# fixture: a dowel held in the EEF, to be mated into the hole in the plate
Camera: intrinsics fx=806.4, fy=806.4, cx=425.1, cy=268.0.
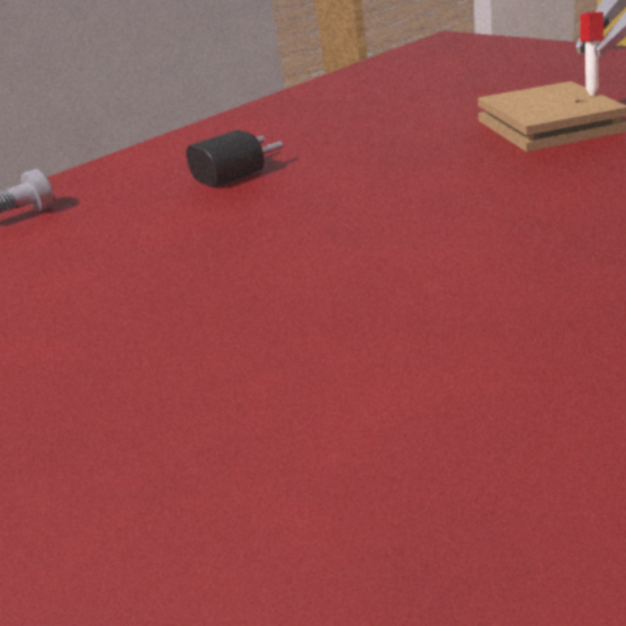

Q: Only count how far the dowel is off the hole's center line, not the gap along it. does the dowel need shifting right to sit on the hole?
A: no

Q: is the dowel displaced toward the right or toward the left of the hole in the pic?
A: toward the right

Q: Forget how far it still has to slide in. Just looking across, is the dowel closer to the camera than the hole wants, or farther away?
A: farther away

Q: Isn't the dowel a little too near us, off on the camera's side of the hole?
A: No

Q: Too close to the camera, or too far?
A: Too far.

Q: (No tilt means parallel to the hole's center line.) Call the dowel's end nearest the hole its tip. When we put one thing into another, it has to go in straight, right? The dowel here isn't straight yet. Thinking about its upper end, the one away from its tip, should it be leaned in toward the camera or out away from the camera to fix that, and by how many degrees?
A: In toward the camera, 14 degrees.

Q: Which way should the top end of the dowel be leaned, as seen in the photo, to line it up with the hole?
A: Right

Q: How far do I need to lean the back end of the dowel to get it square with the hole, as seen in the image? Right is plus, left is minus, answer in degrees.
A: 2°
